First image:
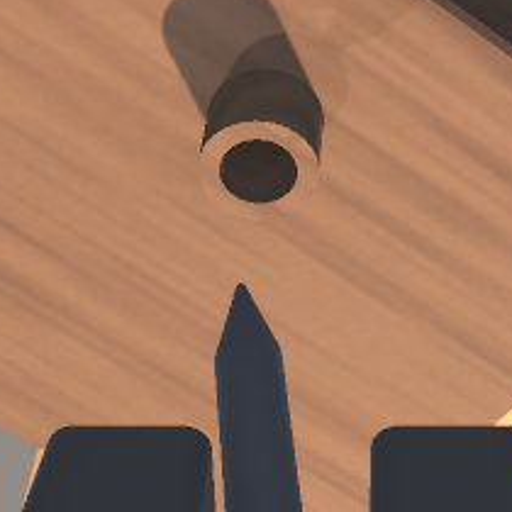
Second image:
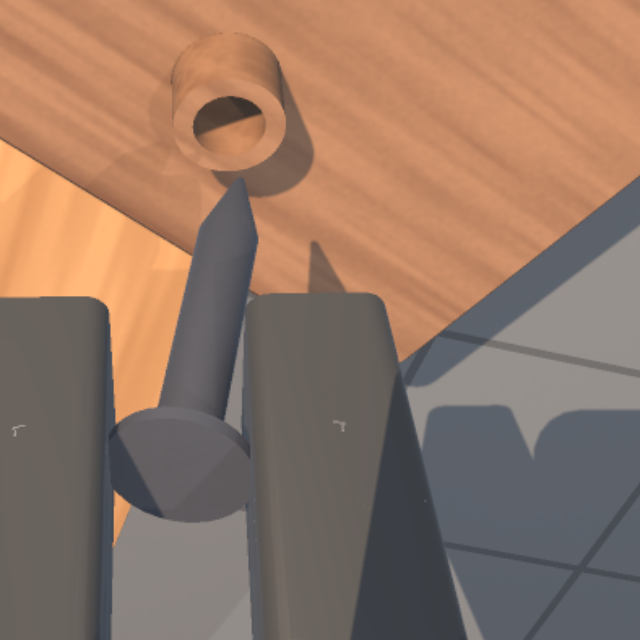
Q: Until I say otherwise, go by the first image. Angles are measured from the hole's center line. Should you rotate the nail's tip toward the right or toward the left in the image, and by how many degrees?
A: Toward the right, 9.7°

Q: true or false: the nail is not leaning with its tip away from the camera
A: false

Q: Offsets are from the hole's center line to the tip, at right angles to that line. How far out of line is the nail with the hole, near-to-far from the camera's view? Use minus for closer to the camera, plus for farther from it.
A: +2.2 mm
